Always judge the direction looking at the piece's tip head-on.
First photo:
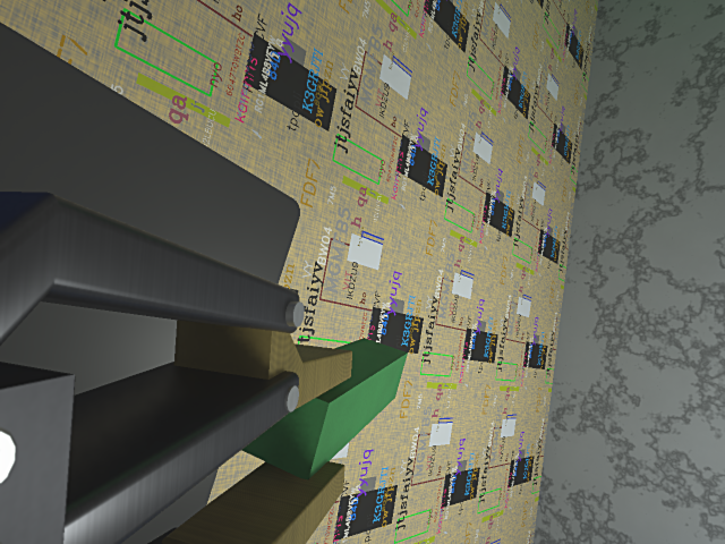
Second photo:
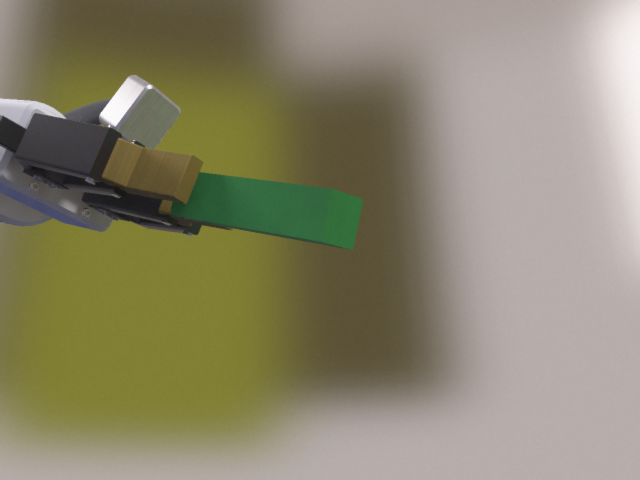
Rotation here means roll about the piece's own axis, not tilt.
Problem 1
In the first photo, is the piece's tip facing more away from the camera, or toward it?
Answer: Away
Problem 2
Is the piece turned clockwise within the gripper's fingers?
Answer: No
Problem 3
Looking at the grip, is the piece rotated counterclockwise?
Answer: Yes
